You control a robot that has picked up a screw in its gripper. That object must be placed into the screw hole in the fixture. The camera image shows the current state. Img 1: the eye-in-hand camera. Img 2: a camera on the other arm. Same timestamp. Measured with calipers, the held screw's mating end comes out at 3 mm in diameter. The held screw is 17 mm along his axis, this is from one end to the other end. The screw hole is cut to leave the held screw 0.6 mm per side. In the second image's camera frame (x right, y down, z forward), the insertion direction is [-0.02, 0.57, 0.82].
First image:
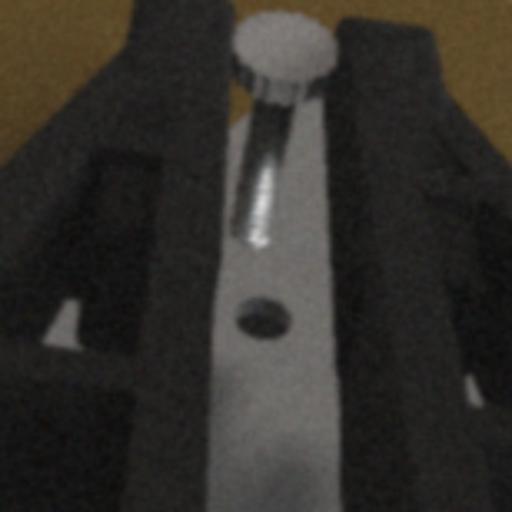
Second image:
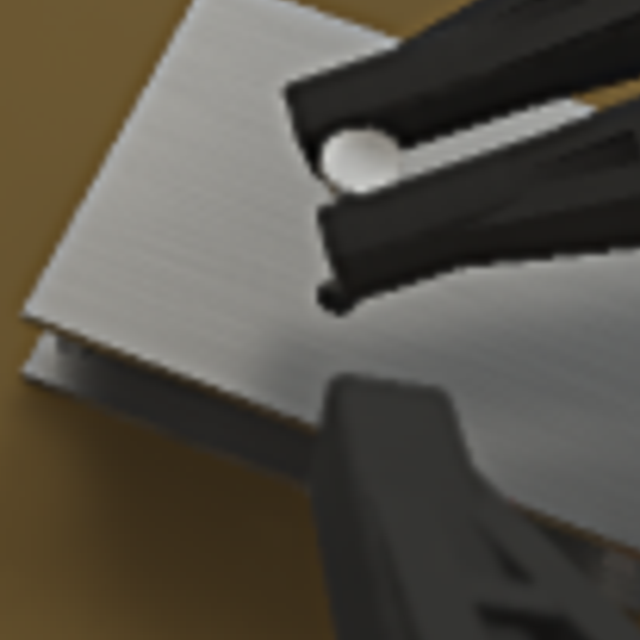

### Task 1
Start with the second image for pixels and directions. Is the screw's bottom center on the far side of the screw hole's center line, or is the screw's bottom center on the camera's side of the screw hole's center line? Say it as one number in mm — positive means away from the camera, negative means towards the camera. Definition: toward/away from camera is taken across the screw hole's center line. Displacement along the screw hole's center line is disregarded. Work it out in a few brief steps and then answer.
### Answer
The second image: bottom at (344, 271), screw hole at (337, 297)
The first image: bottom at (248, 233), screw hole at (262, 318)
Let g be the gap along the axis, d the offset away from the second image's camera, and s the offset to the right in the second image
s ≈ 0.2 mm
In the second image it looks 2.5 mm out along the axis: 0.56 g + 0.83 d = 2.5
In the first image it looks 5.6 mm out along the axis: 0.69 g - 0.19 d - 0.7 s = 5.6
Solving: g = 7.7 mm, d = -2.2 mm
Final answer: -2.2
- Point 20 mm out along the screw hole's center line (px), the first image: (305, 114)
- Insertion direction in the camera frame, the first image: [-0.15, 0.79, 0.60]
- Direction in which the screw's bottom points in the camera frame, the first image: [-0.15, 0.79, 0.60]
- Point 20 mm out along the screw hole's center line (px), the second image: (358, 174)
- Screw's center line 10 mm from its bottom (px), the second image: (354, 209)
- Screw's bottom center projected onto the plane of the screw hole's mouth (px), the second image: (336, 316)
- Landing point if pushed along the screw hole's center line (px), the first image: (233, 308)
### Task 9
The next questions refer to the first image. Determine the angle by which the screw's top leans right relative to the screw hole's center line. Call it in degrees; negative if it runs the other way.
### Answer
0
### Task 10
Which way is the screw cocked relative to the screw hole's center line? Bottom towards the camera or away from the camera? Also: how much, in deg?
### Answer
0 degrees
